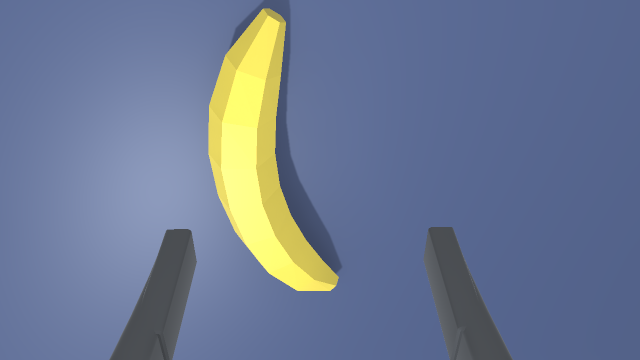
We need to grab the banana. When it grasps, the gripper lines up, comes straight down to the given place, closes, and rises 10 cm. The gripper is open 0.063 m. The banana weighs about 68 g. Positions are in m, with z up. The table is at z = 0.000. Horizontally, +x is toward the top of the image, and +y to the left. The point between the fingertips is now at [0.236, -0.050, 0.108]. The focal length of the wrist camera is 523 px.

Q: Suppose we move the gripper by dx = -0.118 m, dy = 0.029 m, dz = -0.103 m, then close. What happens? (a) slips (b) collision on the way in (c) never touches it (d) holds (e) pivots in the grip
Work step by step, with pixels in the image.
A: Open fingertips: [204, 281] and [316, 280]
Their height above the table: 0.004 m
Way in: a finger hits the banana at [318, 287].
Answer: b

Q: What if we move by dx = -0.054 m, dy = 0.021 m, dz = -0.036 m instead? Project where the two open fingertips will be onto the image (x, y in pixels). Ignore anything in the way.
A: [176, 290] and [339, 288]

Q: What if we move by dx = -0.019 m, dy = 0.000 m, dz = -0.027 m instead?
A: [216, 233] and [404, 232]
